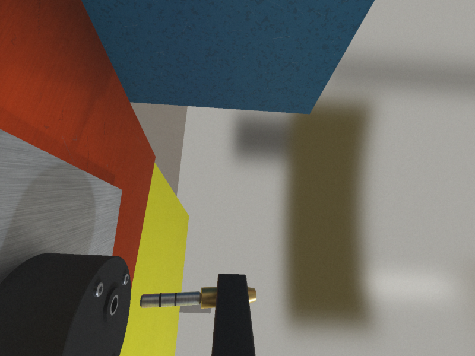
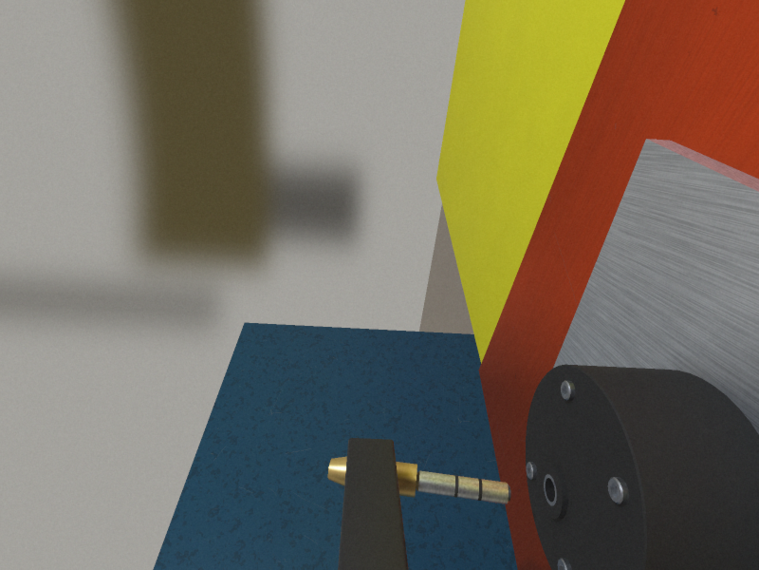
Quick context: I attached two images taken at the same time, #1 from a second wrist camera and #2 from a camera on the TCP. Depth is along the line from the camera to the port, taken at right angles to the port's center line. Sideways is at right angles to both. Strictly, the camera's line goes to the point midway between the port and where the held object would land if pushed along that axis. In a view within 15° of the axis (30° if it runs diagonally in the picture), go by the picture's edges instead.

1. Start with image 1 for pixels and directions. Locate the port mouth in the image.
(114, 305)
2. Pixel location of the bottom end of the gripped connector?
(140, 301)
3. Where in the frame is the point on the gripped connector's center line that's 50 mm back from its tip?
(238, 295)
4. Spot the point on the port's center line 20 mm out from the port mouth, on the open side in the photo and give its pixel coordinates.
(154, 306)
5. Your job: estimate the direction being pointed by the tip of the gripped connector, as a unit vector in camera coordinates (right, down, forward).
[-0.98, -0.03, -0.19]
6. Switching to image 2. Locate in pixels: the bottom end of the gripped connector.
(509, 493)
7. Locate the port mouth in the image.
(550, 489)
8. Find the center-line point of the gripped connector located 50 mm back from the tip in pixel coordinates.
(356, 472)
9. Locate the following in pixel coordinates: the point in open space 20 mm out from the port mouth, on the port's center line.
(488, 487)
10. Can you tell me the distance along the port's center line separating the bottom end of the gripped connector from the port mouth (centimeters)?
1.28 cm
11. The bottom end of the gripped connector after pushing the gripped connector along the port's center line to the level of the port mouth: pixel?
(548, 495)
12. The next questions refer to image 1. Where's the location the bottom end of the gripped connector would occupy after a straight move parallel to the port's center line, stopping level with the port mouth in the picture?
(114, 300)
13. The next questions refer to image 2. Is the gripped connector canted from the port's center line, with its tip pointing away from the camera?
No
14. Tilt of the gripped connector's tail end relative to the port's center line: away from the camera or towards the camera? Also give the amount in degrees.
Away, 7°
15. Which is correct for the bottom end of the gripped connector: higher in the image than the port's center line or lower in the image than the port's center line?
Lower
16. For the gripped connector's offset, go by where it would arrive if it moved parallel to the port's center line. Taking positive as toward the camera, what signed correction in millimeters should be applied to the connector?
+1.8 mm
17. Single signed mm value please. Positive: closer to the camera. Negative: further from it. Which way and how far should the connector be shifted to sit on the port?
1.8
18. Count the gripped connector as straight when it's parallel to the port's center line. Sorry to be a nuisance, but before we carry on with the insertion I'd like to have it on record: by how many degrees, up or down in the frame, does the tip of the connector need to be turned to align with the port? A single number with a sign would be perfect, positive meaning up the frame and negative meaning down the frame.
+5°
